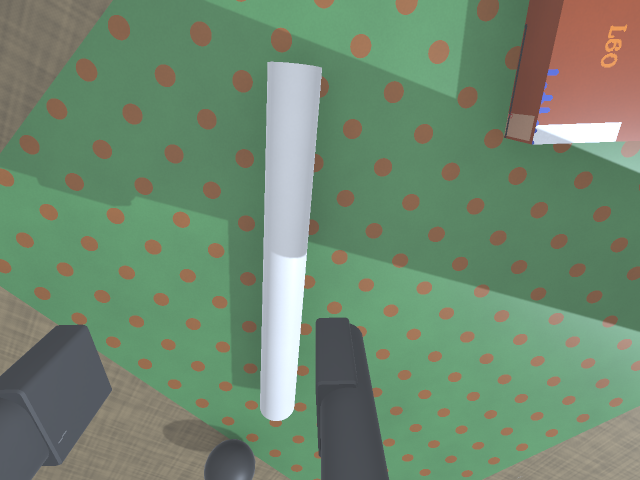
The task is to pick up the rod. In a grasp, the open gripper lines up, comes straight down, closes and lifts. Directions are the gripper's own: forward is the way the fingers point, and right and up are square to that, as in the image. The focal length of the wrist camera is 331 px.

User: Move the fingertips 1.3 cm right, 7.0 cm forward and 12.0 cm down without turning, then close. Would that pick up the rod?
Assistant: No.
